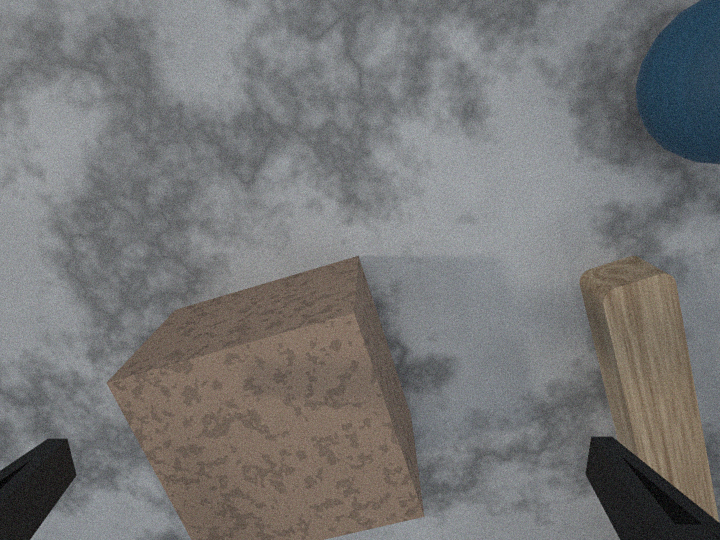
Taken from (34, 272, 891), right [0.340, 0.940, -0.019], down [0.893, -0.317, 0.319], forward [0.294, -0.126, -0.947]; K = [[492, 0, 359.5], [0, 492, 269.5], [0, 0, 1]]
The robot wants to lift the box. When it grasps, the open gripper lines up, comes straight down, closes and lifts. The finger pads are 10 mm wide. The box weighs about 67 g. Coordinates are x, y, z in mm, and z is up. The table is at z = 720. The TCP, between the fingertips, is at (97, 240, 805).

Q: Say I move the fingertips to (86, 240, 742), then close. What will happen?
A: It slips out as the fingers close.

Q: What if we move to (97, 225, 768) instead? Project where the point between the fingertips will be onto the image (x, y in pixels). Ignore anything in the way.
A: (289, 382)

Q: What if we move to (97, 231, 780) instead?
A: (302, 399)
